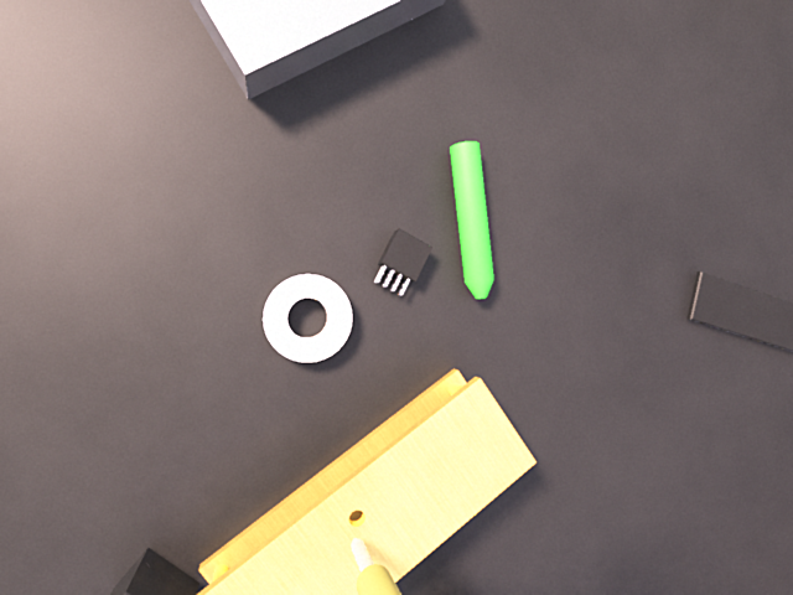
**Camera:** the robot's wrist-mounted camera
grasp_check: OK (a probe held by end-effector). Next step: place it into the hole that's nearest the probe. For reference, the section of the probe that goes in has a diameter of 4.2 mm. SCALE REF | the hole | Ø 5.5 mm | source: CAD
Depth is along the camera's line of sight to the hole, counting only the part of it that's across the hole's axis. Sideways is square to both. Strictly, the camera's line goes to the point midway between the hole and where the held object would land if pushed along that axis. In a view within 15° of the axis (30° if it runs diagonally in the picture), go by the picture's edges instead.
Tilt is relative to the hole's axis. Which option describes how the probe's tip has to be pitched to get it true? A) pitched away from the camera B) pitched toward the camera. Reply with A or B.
B

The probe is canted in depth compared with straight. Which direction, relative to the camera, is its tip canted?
Away from the camera

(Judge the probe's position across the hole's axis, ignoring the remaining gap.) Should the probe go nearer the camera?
Yes

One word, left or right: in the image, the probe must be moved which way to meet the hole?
right
